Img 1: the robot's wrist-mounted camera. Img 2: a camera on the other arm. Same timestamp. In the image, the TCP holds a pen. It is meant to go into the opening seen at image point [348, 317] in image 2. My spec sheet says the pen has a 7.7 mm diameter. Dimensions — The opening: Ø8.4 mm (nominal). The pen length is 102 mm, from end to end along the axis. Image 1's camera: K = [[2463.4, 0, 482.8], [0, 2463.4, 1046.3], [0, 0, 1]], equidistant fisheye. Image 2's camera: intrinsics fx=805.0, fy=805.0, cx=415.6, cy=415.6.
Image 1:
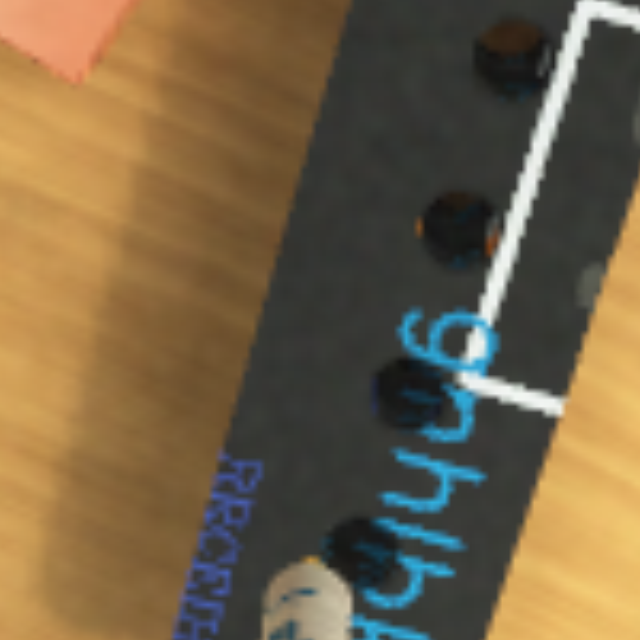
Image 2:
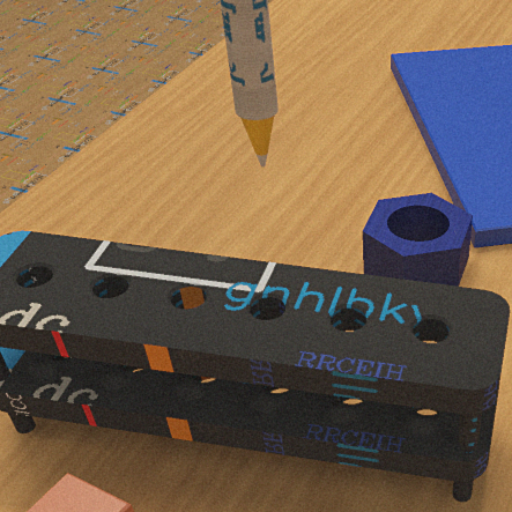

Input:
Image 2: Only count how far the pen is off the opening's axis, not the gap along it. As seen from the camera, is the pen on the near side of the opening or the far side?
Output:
near
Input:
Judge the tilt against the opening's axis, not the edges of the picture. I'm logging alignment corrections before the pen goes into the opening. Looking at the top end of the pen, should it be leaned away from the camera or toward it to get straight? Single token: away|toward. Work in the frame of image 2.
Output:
toward
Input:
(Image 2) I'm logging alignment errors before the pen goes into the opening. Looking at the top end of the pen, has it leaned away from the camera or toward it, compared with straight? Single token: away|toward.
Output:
away
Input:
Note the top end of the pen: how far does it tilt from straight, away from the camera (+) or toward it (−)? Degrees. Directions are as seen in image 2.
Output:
2°
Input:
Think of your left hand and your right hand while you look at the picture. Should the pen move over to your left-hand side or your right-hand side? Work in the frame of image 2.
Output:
It should move over to the right-hand side.
